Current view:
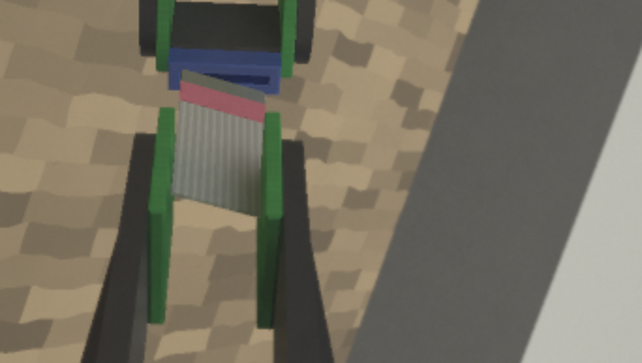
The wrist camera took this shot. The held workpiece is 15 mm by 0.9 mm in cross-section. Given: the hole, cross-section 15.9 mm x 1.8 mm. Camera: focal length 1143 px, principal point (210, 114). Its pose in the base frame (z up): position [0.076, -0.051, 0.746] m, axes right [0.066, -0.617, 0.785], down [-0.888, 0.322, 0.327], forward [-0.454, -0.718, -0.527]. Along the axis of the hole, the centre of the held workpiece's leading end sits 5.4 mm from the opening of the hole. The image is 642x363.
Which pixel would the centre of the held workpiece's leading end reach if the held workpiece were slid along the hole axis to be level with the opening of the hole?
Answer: (223, 66)
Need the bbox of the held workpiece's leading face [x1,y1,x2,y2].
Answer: [181, 68, 264, 96]
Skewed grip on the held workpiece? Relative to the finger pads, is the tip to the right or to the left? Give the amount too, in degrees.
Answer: left, 0.4 degrees
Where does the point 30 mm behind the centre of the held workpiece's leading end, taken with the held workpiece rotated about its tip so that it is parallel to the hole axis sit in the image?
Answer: (219, 190)
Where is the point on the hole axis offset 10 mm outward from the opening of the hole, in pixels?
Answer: (222, 111)
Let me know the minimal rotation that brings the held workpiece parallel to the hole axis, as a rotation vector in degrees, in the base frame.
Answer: [0, -2, 2]
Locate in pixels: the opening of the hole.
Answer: (223, 79)
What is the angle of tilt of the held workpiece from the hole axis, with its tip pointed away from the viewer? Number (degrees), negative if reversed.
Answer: 2.6
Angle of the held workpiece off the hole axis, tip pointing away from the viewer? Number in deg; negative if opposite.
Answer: 2.6
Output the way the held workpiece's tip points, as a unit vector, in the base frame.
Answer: [0.09, -0.79, -0.60]
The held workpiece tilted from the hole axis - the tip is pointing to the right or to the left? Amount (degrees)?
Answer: left, 0.2 degrees
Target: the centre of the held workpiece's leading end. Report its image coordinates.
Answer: (223, 82)
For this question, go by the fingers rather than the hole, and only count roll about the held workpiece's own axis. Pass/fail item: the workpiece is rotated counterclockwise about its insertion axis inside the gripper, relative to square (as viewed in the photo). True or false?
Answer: False
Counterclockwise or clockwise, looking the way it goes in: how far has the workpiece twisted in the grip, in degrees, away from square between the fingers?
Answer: clockwise, 15.4 degrees
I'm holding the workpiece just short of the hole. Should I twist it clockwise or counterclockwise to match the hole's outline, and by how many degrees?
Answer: Counterclockwise, 15.5 degrees.
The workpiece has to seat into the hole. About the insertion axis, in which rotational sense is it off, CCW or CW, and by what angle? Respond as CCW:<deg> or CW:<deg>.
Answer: CW:15.5
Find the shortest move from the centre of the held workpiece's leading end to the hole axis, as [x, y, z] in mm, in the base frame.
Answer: [-2.9, -0.4, -0.1]
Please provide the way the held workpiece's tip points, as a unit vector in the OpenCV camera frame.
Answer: [0.02, -0.53, 0.85]
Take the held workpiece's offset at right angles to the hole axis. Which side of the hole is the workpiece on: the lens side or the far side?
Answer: the lens side
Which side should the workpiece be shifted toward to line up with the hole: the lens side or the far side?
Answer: the far side
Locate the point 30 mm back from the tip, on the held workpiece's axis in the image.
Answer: (220, 183)
